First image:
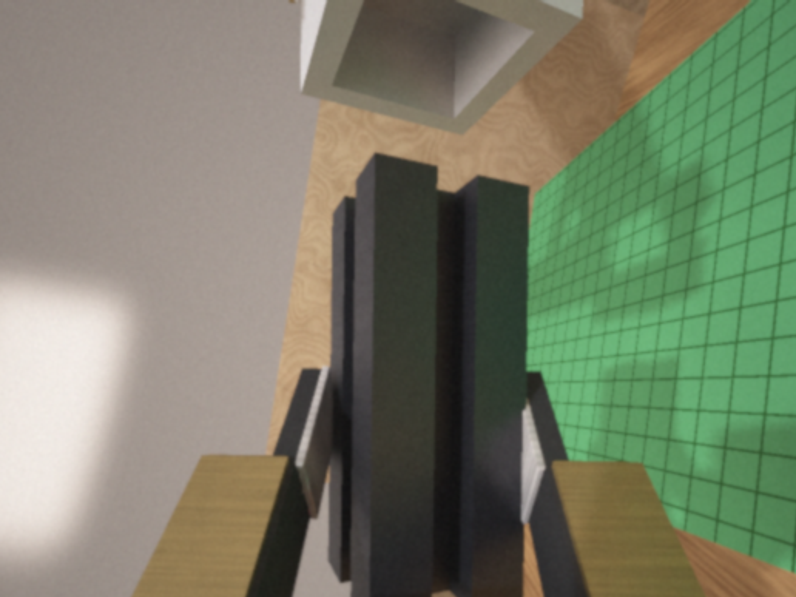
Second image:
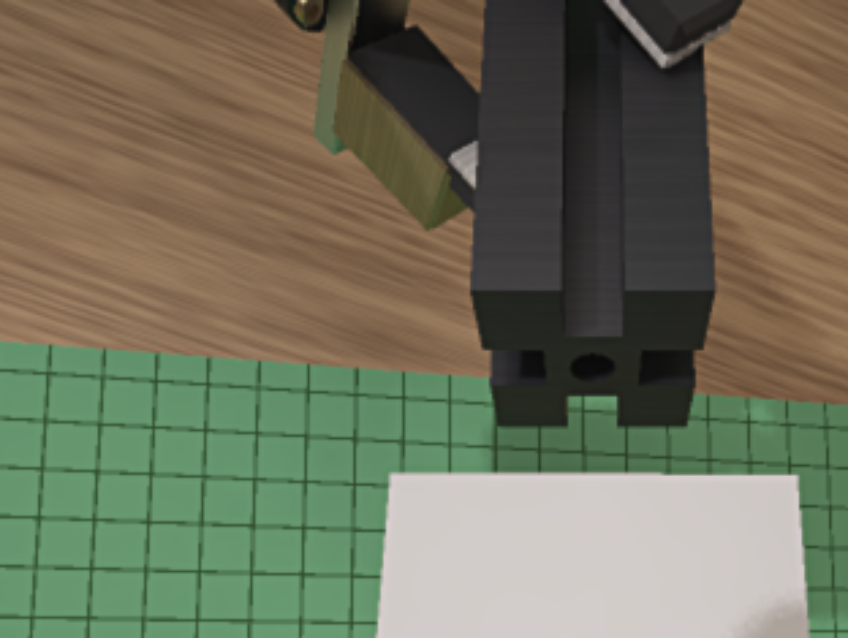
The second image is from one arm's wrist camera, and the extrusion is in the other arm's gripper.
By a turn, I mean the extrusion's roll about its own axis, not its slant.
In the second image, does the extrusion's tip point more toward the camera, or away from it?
Toward

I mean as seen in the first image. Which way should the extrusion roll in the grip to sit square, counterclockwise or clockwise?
Counterclockwise

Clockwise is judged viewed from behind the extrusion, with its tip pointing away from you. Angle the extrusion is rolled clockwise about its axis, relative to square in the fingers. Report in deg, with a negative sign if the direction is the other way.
+24.3
